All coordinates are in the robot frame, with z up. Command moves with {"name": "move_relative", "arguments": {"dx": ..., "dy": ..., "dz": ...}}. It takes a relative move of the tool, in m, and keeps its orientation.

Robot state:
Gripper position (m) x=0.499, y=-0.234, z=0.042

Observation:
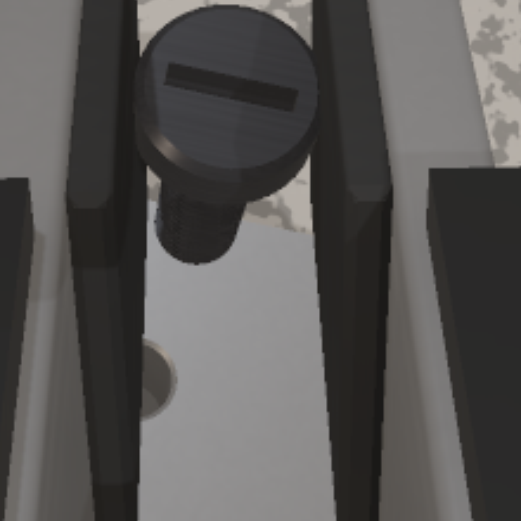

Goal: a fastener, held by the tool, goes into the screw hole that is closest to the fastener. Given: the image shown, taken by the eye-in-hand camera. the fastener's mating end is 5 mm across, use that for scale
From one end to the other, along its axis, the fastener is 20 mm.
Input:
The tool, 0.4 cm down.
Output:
{"name": "move_relative", "arguments": {"dx": 0.000, "dy": 0.000, "dz": -0.004}}
